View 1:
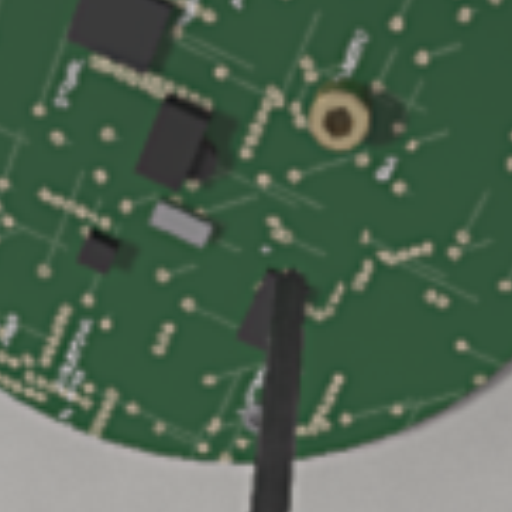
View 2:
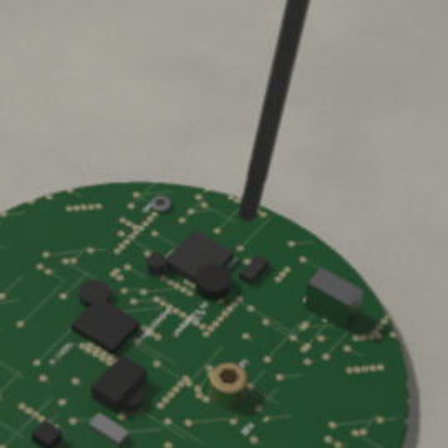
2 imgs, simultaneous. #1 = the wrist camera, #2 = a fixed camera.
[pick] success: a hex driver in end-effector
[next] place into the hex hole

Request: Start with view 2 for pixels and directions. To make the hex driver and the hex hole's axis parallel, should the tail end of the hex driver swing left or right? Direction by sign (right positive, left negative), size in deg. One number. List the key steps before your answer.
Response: Leading end at [247, 215]
30 mm back along its center line: [276, 92]
If it were straight, that would be at [261, 83]
The difference has a component of 16.1 px right
At about 6.46 px/mm, that's 16.1 / 6.46 = 2.5 mm
Its tail end leans asin(2.5 / 30) = 5° that way, so its leading end points left
=> -5
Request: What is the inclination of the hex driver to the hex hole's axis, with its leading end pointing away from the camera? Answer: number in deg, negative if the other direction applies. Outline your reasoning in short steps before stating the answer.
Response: If it were straight, the hex driver would be seen about 43° from end-on
It's seen about 41° from end-on
Its tail end leans 43 - 41 = 2° closer to the camera, so its leading end points farther from the camera
=> 2
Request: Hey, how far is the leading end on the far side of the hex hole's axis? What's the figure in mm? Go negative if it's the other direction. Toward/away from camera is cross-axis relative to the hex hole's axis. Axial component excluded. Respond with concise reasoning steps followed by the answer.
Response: View 2: leading end at [247, 215], hex hole at [229, 376]
View 1: leading end at [291, 282], hex hole at [338, 122]
Let g be the gap along the axis, d the offset away from view 2's camera, and s the offset to the right in view 2
s ≈ 0.4 mm
In view 2 it looks 27.2 mm out along the axis: 0.61 g + 0.79 d = 27.2
In view 1 it looks 15.3 mm out along the axis: 0.36 g - 0.86 d - 0.35 s = 15.3
Solving: g = 44.0 mm, d = 0.5 mm
=> 0.5
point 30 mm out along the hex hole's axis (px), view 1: [305, 230]
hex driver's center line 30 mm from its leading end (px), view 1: [275, 450]
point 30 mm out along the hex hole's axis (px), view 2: [239, 271]
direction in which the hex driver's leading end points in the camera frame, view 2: [-0.10, 0.64, 0.76]
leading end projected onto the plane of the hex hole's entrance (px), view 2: [231, 373]
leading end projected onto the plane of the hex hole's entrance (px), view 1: [341, 117]
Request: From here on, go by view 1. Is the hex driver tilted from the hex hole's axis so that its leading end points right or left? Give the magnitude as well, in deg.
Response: left, 5 degrees
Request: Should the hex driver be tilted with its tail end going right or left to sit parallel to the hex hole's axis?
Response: left
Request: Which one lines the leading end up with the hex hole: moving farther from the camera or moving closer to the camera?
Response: farther
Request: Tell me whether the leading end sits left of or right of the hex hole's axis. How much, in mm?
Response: right, 0.1 mm
